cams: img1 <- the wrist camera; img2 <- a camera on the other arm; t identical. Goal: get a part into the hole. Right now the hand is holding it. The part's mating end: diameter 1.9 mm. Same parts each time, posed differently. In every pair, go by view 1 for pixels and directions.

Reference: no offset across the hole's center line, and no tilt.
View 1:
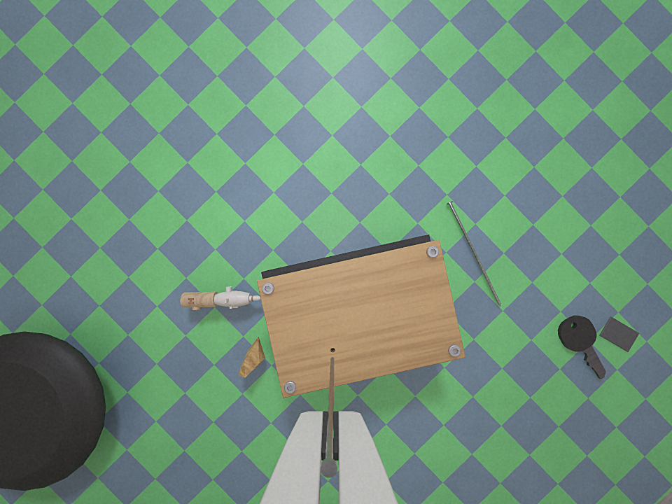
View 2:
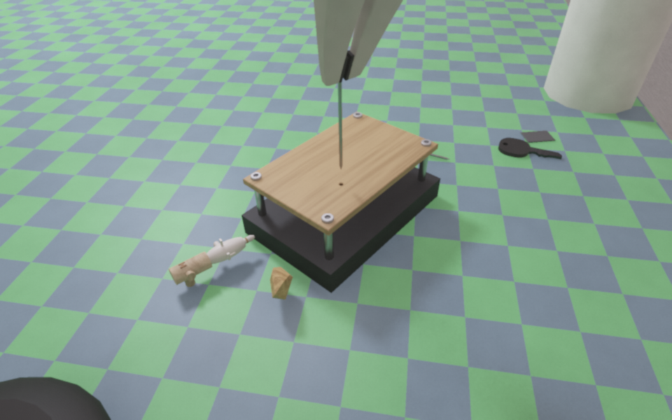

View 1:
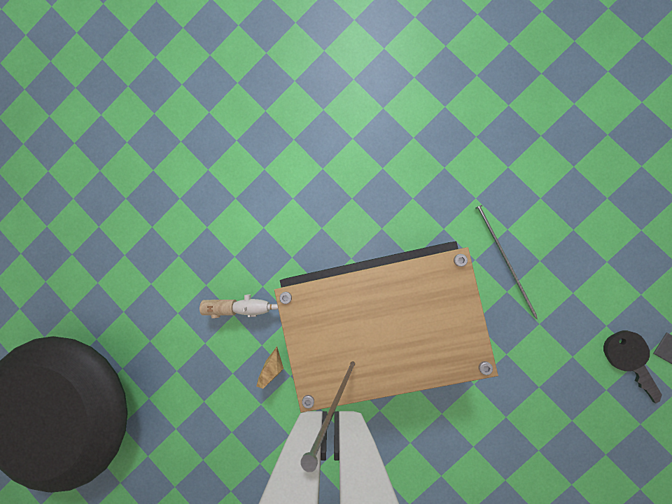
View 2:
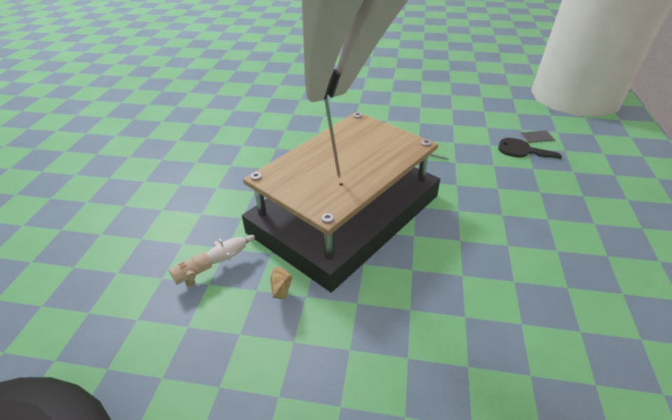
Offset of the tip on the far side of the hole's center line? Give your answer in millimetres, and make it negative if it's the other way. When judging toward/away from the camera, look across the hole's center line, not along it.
-2.3
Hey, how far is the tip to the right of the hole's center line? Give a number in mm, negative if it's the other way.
0.4
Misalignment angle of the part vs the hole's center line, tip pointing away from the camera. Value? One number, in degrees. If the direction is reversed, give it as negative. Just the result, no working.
1
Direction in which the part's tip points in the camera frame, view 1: [0.20, 0.03, 0.98]

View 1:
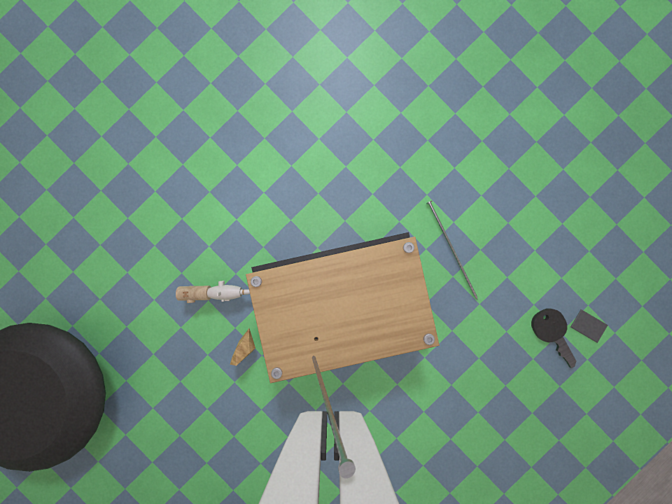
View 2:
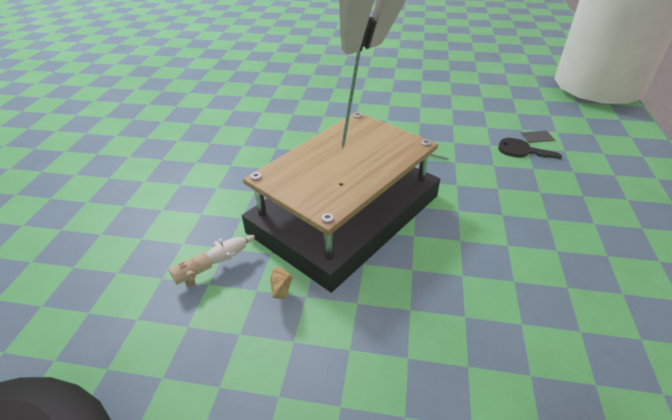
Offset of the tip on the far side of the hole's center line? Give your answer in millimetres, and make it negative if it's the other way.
1.4
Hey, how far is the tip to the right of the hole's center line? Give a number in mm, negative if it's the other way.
0.3
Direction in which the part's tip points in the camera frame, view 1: [-0.18, -0.02, 0.98]
